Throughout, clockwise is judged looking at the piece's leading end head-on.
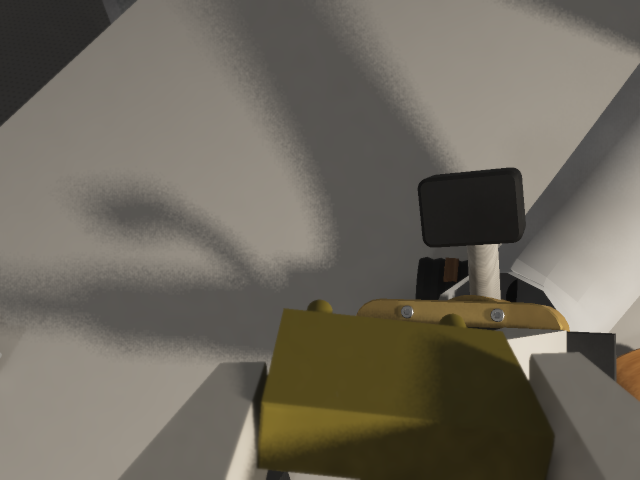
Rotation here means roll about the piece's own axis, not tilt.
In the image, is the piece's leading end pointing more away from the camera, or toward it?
away
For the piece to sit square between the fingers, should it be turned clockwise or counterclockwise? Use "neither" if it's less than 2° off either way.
clockwise
